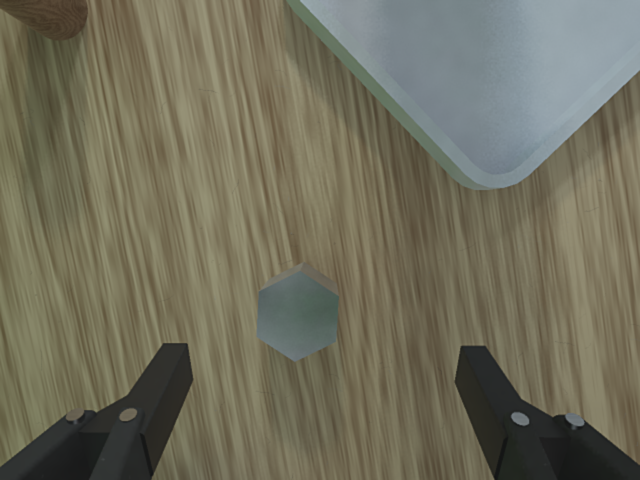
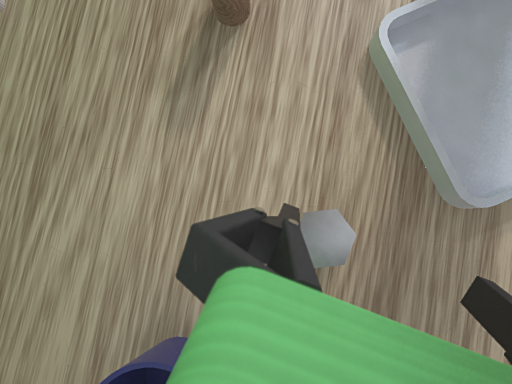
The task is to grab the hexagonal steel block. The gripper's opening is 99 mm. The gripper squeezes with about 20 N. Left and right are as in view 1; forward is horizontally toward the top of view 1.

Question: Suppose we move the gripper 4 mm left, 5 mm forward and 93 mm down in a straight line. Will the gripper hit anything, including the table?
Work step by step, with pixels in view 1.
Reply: Path of the gripper's tip: (323, 363) to (316, 298)
Height above the table: 112 mm to 19 mm
Nothing is in the way.
Answer: No
